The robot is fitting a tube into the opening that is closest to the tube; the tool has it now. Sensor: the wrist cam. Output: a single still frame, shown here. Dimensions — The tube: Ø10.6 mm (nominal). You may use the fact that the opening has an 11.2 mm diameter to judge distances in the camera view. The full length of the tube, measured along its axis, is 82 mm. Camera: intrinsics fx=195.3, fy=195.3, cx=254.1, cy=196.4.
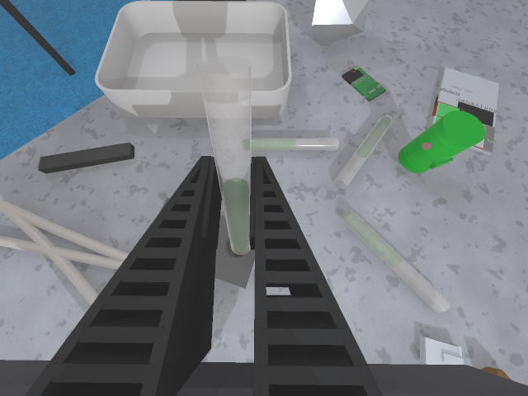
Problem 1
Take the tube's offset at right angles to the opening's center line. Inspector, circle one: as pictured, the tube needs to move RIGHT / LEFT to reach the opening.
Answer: Left
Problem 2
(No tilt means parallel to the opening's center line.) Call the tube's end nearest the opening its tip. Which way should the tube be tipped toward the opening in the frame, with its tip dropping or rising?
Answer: rising
